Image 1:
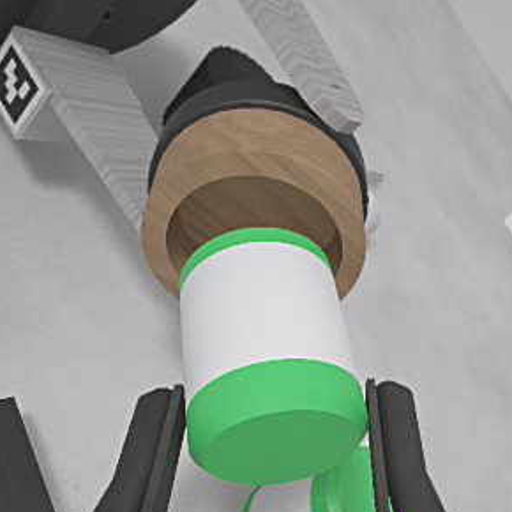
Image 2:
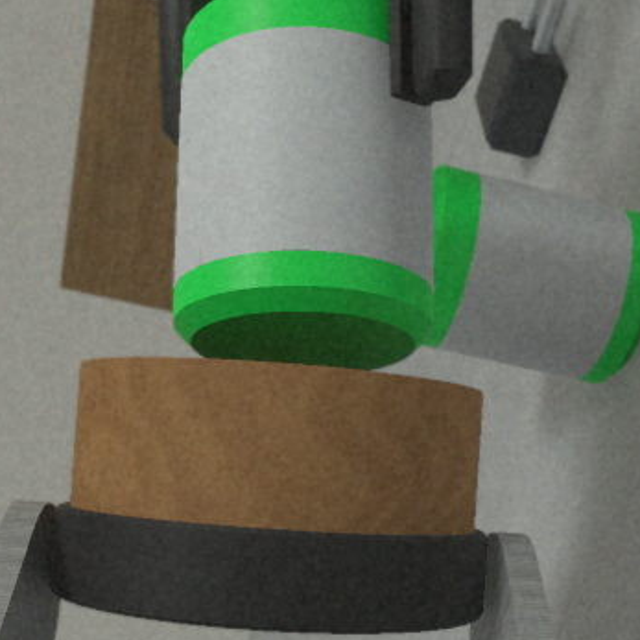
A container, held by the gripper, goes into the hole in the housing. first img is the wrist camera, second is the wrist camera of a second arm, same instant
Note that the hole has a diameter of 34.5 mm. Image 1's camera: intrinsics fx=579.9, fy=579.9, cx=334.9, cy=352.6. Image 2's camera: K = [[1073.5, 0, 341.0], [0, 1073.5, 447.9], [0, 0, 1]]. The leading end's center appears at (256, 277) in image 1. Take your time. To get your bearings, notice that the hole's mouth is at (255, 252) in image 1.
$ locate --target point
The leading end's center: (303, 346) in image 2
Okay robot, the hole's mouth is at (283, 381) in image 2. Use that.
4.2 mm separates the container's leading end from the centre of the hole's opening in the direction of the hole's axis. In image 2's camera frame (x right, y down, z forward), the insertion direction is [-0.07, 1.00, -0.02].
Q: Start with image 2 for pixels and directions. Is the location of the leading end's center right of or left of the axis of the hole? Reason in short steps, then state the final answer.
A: Leading end at (303, 346), hole at (283, 381)
Gap along the axis ≈ 4.2 mm
Pushed straight in, it lands at (300, 383)
Its miss has a component of 17.1 px right
Scale that way ≈ 8.98 px/mm
Offset = 17.1 / 8.98 = 1.9 mm
Final answer: Right
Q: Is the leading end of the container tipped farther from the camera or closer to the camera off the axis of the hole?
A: Closer
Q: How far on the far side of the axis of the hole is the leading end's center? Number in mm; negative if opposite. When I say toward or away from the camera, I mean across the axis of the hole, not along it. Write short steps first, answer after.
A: Image 2: leading end at (303, 346), hole at (283, 381)
Image 1: leading end at (256, 277), hole at (255, 252)
Let g be the gap along the axis, d the offset away from image 2's camera, and s the offset to the right in image 2
s ≈ 1.9 mm
In image 2 it looks 4.0 mm out along the axis: 1.0 g - 0.07 d = 4.0
In image 1 it looks 0.5 mm across the axis (right is positive): 0.8 d - 0.6 s = 0.5
Solving: g = 4.1 mm, d = 2.0 mm
Final answer: 2.0
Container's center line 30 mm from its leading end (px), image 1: (276, 407)
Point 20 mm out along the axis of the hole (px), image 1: (248, 325)
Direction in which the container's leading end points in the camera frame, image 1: [-0.19, -0.80, 0.57]
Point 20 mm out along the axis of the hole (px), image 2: (296, 201)
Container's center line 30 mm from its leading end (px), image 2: (306, 102)
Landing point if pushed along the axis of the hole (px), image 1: (257, 263)
